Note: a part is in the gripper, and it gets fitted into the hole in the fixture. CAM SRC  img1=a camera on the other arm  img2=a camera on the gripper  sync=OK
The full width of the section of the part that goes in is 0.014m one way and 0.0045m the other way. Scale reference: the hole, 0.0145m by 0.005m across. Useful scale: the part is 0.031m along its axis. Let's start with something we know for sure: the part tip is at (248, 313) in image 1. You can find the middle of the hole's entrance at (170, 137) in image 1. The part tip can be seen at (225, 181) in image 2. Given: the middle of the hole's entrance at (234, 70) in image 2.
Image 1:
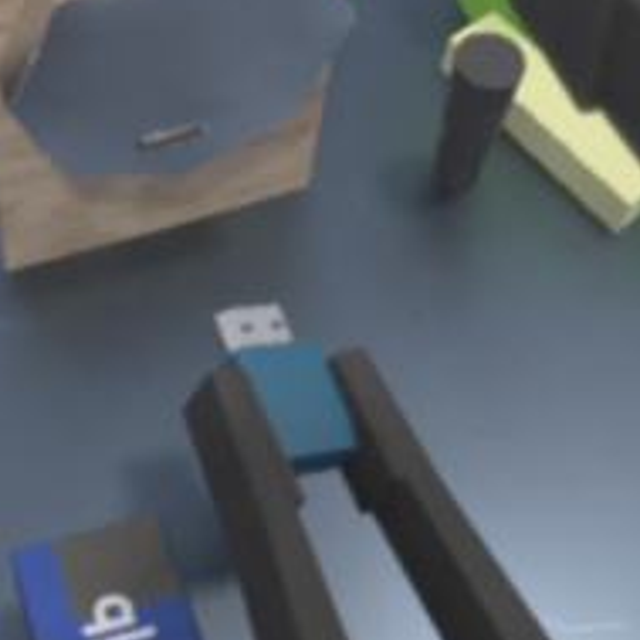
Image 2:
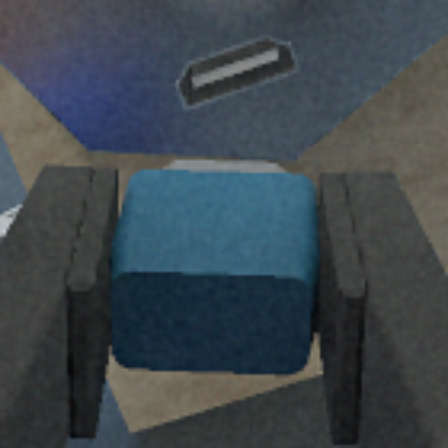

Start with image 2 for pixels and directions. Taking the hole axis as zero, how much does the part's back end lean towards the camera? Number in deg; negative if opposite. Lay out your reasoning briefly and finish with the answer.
If it were straight, the part would be seen about 20° from end-on
It's seen about 22° from end-on
Its back end leans 22 - 20 = 2° further from the camera, so its tip points nearer to the camera
So: -2
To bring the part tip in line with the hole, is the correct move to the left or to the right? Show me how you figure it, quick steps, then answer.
Tip at (225, 181), hole at (234, 70)
Gap along the axis ≈ 41.8 mm
Pushed straight in, it lands at (229, 63)
Its miss has a component of 5.7 px to the left
Scale that way ≈ 8.06 px/mm
Offset = 5.7 / 8.06 = 0.7 mm
So: Right
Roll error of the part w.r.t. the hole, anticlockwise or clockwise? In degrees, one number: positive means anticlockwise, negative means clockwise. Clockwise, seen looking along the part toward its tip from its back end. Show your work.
Across its tip, its midline runs from (154, 179) to (296, 183)
Matched to the hole, that would run from (158, 202) to (292, 159)
So it's rolled about 21° clockwise
So: -21
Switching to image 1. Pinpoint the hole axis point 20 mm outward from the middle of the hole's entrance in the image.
(206, 218)
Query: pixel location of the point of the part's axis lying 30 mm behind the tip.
(308, 461)
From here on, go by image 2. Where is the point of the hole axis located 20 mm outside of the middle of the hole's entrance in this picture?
(233, 120)
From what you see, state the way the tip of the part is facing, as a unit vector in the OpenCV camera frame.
[0.06, -0.36, 0.93]
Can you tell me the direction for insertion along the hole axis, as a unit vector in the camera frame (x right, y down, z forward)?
[0.03, -0.34, 0.94]
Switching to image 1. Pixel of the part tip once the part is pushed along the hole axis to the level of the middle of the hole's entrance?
(168, 134)
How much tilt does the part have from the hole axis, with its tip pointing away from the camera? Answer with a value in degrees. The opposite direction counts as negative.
0
